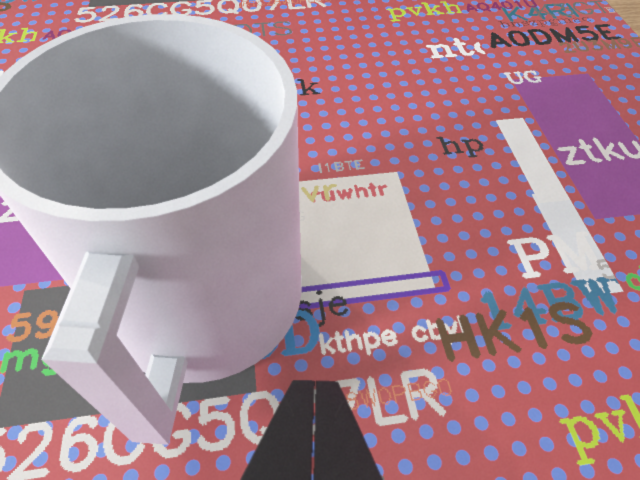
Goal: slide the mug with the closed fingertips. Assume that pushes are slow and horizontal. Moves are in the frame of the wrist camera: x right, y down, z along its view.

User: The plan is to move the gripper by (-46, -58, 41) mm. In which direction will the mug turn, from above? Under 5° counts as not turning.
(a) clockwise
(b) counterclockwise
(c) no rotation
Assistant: b
